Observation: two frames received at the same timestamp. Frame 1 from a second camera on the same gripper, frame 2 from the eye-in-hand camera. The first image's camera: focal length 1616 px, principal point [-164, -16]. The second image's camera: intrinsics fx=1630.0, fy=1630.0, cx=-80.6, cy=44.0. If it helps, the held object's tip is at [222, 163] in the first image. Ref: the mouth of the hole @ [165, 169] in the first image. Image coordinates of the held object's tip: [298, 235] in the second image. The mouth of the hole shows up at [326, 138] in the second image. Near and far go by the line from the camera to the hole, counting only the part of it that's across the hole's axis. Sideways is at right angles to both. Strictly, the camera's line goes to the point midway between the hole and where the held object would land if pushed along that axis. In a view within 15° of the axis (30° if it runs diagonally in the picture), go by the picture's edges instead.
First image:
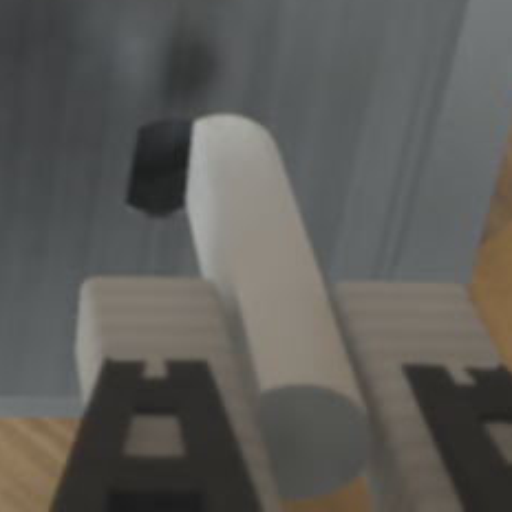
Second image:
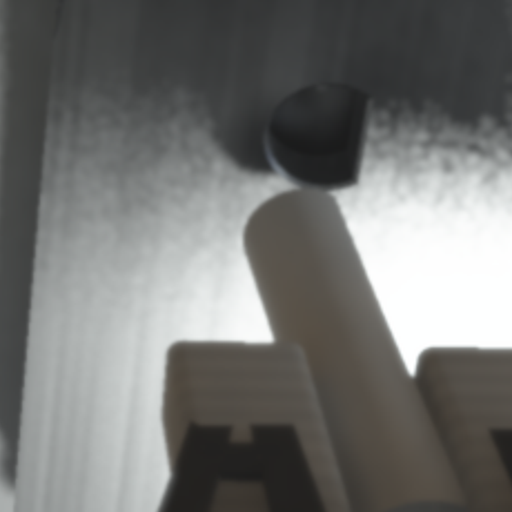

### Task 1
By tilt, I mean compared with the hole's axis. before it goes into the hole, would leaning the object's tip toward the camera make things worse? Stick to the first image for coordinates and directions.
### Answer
no
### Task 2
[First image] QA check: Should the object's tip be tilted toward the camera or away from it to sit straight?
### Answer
The tip should be tilted 6° toward the camera.
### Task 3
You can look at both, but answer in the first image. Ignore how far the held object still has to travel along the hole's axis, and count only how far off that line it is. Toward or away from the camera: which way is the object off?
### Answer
Toward the camera
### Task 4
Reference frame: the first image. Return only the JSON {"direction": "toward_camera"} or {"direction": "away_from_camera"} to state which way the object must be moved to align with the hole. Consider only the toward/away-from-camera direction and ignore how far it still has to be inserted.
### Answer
{"direction": "away_from_camera"}
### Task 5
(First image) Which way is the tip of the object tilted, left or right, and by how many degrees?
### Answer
Right, 6 degrees
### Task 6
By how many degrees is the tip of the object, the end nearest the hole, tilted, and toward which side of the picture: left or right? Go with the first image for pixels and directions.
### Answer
6° to the right
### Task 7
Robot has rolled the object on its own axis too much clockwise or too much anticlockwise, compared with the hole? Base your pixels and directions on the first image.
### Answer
anticlockwise
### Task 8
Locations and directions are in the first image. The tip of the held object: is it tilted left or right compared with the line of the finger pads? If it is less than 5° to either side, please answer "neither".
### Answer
neither
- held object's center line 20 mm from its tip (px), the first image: [264, 321]
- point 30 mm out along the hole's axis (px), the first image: [278, 429]
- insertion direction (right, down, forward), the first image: [-0.06, -0.45, 0.89]
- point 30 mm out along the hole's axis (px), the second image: [377, 377]
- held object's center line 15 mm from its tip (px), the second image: [347, 365]
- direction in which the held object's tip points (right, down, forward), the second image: [-0.02, -0.48, 0.88]
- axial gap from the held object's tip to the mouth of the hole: 6.6 mm
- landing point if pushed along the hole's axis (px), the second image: [290, 190]
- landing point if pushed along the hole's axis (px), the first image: [199, 118]
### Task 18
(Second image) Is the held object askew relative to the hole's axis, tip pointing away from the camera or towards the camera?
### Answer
towards
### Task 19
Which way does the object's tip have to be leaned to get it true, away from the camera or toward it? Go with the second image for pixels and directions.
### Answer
Away
